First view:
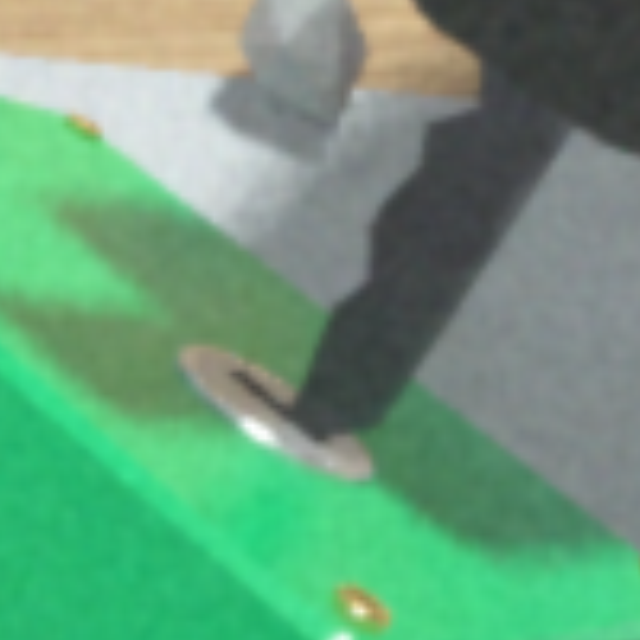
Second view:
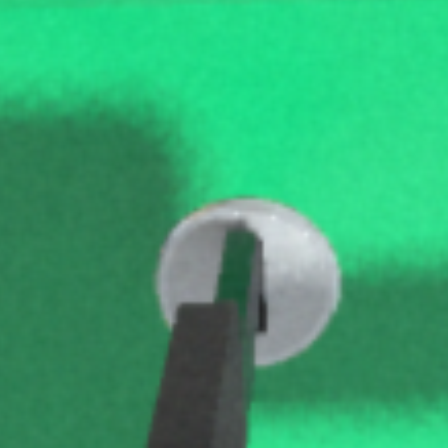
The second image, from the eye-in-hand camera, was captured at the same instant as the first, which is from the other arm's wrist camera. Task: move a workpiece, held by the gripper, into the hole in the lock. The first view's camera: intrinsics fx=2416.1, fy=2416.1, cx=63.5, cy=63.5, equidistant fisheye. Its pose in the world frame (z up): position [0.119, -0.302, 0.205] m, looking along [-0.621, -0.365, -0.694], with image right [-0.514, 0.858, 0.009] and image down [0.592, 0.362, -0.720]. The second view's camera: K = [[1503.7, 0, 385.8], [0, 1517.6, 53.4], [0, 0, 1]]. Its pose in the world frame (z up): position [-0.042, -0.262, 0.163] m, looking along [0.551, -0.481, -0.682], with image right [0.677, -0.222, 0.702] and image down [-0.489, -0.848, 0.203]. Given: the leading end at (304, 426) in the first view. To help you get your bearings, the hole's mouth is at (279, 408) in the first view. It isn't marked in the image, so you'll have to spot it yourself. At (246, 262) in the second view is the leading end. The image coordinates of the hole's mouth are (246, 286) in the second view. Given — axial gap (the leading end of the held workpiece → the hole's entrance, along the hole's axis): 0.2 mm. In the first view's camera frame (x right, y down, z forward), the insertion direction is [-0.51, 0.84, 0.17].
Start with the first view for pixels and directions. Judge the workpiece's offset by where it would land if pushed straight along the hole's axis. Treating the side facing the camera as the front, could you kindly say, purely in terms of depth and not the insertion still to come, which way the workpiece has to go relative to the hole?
Toward the back
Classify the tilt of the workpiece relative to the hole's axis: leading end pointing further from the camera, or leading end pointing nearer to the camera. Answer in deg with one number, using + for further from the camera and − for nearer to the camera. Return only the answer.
+0.2
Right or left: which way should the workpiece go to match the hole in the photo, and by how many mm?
Left, 2.3 mm
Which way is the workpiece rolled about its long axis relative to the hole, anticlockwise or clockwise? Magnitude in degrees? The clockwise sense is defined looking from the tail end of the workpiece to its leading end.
0.0°
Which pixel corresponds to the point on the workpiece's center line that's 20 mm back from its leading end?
(451, 201)
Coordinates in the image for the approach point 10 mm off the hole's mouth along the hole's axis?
(351, 297)
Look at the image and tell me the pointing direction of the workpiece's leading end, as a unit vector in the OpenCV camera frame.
[-0.51, 0.84, 0.17]
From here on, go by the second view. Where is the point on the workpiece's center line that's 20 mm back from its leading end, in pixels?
(230, 372)
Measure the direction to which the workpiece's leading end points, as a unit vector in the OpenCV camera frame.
[-0.03, -0.30, 0.95]
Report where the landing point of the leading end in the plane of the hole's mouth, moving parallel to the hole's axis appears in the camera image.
(246, 261)
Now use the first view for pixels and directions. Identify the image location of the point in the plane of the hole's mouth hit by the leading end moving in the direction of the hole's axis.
(303, 428)
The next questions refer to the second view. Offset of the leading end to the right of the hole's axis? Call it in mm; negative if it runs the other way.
-0.4
